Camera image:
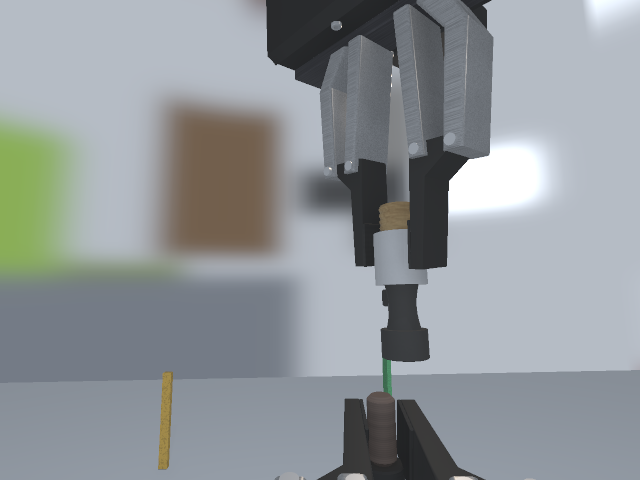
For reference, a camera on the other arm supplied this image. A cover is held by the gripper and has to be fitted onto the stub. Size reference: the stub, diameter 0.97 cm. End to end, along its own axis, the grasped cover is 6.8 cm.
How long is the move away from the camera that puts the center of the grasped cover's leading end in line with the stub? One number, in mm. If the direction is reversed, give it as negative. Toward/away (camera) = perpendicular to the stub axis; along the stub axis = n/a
-30.8
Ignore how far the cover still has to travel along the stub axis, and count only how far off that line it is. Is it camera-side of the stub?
No.
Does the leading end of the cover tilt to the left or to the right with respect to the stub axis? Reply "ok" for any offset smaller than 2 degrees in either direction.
ok
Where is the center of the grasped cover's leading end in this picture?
(405, 357)
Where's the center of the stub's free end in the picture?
(380, 394)
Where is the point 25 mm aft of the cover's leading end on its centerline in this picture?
(402, 298)
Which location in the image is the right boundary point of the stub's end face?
(390, 394)
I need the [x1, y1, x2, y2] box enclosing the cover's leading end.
[382, 353, 429, 362]
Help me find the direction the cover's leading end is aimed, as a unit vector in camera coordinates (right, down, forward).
[0.02, 0.99, -0.16]
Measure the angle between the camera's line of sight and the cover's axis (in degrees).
80 degrees
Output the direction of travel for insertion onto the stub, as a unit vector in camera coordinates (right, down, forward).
[0.01, 0.99, -0.14]
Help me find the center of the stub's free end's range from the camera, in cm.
13.2 cm
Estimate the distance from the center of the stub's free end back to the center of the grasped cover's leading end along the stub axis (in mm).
6.9 mm
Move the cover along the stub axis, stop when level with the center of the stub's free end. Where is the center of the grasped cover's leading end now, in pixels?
(406, 374)
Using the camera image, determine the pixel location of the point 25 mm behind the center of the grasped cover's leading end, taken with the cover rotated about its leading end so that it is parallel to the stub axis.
(402, 298)
